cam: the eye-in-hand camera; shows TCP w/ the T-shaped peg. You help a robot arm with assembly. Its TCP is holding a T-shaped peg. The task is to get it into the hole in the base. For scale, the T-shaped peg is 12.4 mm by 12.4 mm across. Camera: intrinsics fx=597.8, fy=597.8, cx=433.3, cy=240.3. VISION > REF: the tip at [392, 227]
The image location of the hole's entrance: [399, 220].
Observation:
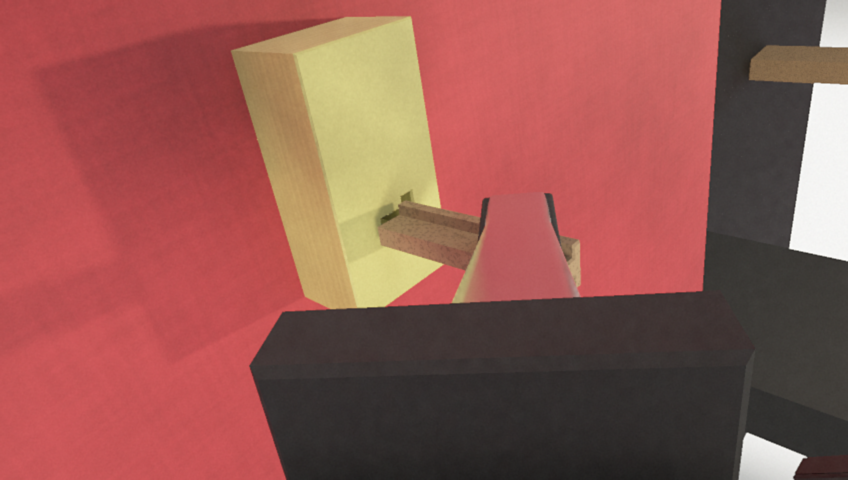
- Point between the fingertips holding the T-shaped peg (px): [520, 246]
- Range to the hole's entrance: 17.9 cm
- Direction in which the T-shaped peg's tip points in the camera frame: [-0.75, -0.21, 0.62]
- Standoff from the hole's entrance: 1.8 mm
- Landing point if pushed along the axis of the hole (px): [388, 226]
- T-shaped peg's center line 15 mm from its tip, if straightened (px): [430, 239]

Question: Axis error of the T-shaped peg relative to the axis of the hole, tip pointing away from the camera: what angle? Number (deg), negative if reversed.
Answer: -1

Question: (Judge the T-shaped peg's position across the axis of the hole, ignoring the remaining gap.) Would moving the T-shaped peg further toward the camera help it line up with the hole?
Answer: No

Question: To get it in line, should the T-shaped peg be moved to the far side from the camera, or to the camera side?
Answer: To the far side from the camera, 3.8 mm.

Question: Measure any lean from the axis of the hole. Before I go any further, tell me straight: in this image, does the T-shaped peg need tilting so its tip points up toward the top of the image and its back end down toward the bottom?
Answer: Yes
